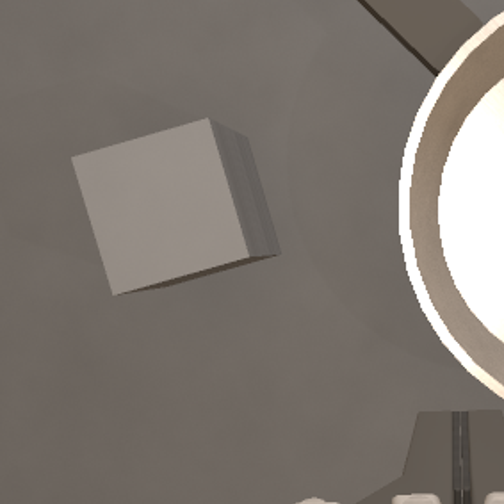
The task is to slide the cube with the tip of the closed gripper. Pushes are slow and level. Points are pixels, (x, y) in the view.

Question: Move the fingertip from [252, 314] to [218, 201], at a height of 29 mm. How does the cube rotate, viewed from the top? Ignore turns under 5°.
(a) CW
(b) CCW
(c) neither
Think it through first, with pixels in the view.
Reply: In the view, it goes mostly up.
The center of mass is at [185, 210]. Projected to the push's height, it's at [180, 209].
The push's line passes right of the center of mass.
Pushing up, right of the center of mass, turns it counterclockwise.
Answer: b
